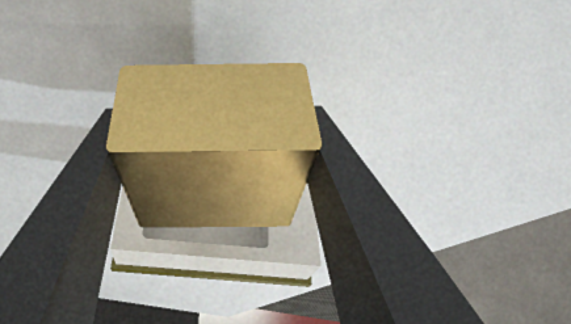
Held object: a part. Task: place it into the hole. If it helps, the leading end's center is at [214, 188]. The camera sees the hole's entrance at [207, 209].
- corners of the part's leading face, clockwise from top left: [145, 154], [282, 153], [292, 226], [137, 227]
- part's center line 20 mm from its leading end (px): [213, 160]
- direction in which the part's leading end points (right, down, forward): [0.02, 0.59, 0.81]
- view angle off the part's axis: 26.9 degrees
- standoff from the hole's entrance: 35 mm
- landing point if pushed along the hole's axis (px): [207, 223]
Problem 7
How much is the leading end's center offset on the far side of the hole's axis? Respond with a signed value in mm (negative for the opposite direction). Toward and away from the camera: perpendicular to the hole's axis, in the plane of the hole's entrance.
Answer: -7
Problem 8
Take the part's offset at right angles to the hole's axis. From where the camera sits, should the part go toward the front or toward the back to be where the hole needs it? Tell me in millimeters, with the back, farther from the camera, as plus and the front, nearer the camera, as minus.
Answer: +7 mm
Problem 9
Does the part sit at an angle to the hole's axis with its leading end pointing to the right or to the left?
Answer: right
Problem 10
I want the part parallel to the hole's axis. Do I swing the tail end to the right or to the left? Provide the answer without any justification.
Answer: right
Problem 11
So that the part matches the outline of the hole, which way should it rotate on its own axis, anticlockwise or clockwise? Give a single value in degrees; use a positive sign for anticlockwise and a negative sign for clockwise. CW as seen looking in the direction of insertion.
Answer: -3.4
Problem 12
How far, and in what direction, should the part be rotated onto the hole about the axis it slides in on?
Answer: 3.4 degrees clockwise
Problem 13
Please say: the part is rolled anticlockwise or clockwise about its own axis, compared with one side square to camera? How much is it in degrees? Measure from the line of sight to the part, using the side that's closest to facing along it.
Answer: 0.0 degrees
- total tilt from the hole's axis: 5.4 degrees
